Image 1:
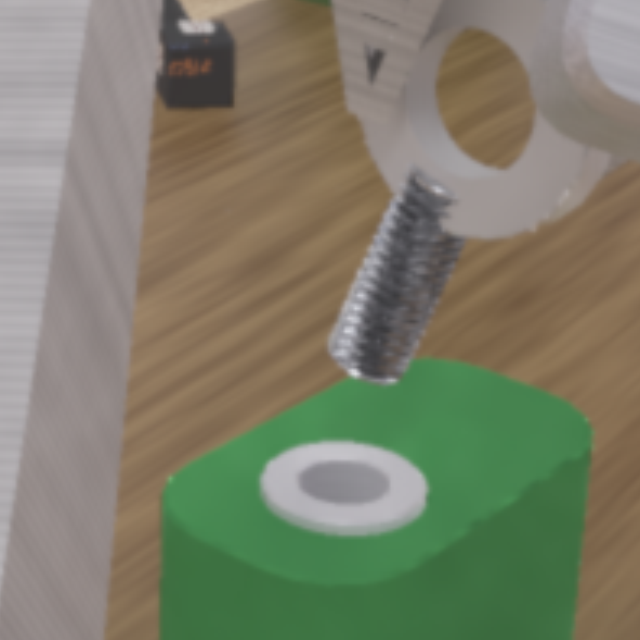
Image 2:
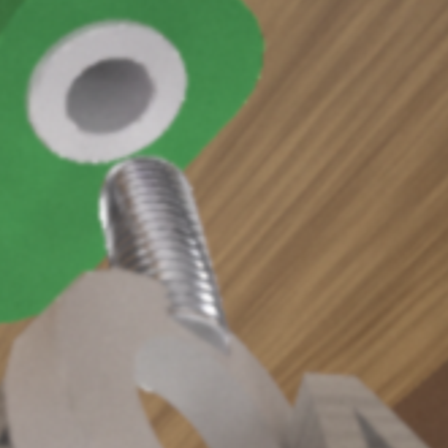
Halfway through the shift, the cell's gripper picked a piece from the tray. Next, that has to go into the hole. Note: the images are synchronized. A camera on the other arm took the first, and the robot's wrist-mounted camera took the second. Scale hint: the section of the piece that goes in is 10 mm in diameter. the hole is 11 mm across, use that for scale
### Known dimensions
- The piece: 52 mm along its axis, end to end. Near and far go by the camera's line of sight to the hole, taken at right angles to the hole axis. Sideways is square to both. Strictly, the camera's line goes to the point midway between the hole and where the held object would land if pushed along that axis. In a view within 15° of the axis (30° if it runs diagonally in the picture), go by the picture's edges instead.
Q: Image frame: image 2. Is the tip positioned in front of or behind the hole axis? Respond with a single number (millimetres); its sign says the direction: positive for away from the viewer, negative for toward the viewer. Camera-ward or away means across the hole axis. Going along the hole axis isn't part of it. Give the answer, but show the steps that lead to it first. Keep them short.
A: Image 2: tip at (144, 192), hole at (111, 98)
Image 1: tip at (365, 360), hole at (344, 480)
Let g be the gap along the axis, d the offset away from image 2's camera, and s the offset to the right in image 2
s ≈ -3.3 mm
In image 2 it looks 10.3 mm out along the axis: 0.63 g + 0.78 d + 0.02 s = 10.3
In image 1 it looks 14.0 mm out along the axis: 0.88 g + 0.4 d - 0.27 s = 14.0
Solving: g = 14.0 mm, d = 2.0 mm
Final answer: +2.0
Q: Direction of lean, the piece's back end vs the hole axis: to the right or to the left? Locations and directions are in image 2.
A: left
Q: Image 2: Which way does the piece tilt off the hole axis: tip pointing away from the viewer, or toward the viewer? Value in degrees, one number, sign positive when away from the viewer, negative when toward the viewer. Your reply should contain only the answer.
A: +16
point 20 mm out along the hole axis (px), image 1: (352, 326)
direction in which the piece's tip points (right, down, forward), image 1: [-0.33, 0.83, 0.45]
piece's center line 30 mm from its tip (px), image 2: (180, 388)
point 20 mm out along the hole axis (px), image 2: (187, 199)
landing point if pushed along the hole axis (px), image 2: (96, 123)
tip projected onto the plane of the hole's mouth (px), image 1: (359, 467)
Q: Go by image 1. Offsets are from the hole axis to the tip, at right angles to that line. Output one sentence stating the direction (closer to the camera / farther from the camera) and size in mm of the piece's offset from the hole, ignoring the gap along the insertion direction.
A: The piece is 3.4 mm farther from the camera.
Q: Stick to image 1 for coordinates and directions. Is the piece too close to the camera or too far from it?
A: Too far
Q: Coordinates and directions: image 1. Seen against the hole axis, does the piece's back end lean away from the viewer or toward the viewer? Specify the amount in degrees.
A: toward, 7°
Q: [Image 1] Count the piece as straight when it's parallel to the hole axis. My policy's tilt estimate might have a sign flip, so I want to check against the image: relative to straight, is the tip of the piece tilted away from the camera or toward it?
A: The tip is tilted away from the camera.
